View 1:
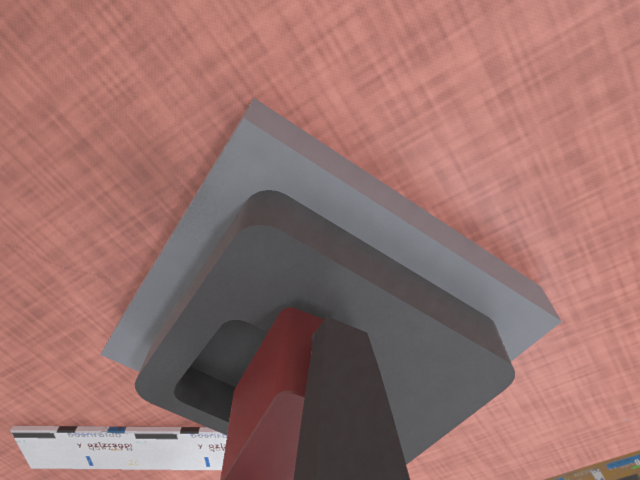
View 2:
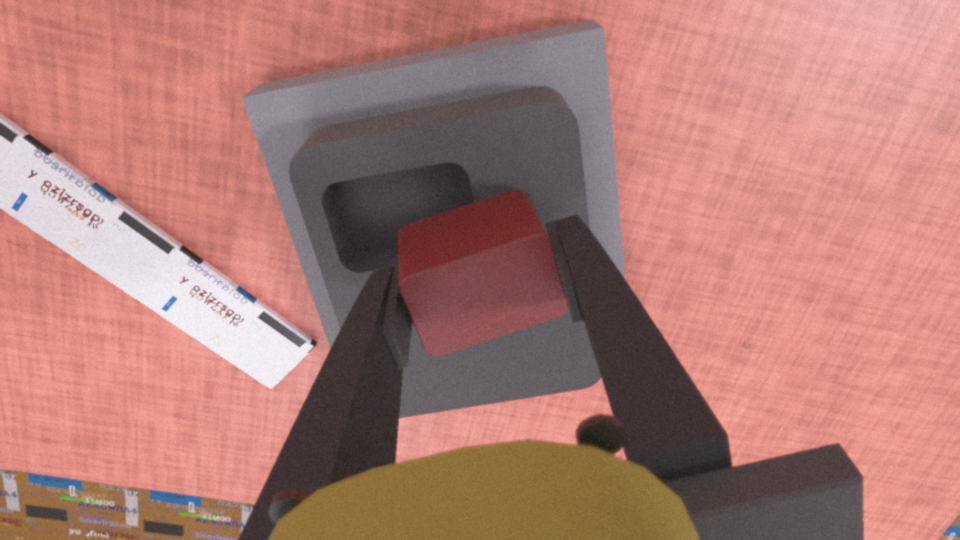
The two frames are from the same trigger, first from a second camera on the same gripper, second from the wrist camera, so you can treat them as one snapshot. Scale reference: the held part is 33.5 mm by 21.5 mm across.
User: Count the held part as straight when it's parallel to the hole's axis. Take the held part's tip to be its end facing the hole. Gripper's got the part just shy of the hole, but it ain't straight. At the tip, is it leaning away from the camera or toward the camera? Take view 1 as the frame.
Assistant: Away
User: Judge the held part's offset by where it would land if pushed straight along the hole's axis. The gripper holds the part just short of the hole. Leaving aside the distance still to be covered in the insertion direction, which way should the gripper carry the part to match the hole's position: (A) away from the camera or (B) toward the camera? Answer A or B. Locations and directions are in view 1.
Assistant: A
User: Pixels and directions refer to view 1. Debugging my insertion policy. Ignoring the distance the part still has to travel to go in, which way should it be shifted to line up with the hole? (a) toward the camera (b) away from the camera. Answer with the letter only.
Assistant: b
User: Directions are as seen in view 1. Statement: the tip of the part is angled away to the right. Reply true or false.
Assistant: false
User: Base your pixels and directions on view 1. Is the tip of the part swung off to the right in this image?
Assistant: No.
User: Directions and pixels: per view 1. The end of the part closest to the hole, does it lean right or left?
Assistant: It leans left.
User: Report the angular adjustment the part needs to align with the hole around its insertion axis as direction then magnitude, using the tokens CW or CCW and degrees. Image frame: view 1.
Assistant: CW 6
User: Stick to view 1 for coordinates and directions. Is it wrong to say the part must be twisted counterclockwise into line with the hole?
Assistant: Yes
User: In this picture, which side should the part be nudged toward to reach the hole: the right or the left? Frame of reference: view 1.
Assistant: It should be nudged toward the left.
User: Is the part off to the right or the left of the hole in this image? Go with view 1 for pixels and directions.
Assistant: The right
